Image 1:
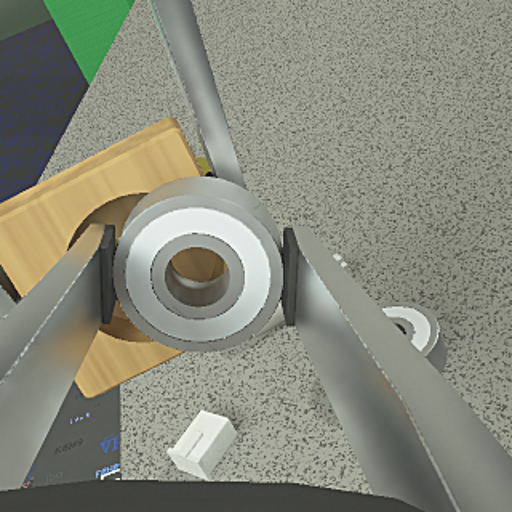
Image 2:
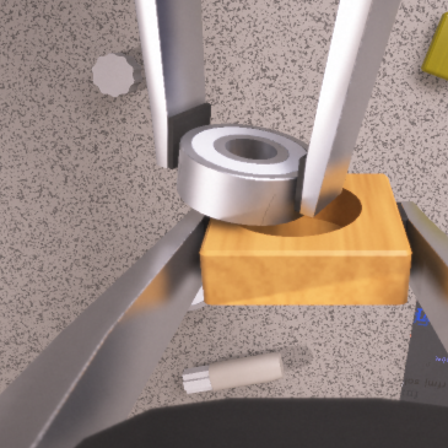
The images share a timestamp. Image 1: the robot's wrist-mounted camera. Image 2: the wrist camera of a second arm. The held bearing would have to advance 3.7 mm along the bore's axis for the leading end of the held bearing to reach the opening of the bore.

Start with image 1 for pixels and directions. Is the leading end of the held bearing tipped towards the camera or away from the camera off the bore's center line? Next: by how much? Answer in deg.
Towards, 0.9°
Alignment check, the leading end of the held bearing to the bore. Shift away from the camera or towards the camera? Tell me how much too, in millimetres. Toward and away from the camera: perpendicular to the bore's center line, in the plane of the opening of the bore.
Away, 2.2 mm
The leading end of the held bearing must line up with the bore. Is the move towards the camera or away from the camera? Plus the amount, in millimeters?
Away, 2.2 mm
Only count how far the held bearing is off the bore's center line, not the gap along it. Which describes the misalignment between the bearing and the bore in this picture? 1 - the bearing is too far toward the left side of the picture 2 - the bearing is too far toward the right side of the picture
2
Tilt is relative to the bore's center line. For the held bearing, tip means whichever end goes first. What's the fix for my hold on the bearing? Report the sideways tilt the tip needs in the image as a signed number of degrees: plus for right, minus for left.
-10.1°
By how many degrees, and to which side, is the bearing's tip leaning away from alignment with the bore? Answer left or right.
10.1 degrees, right
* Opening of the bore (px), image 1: [145, 270]
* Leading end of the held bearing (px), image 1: [200, 254]
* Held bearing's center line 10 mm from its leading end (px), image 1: [198, 270]
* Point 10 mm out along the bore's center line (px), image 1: [147, 285]
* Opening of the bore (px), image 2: [294, 205]
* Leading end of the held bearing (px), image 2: [245, 191]
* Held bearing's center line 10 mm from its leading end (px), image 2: [249, 161]
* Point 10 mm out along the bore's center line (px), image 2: [293, 174]
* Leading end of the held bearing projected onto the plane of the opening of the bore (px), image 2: [245, 203]
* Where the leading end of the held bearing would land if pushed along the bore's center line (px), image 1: [199, 249]
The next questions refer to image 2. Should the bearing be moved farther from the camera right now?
No
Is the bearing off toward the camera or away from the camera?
away from the camera
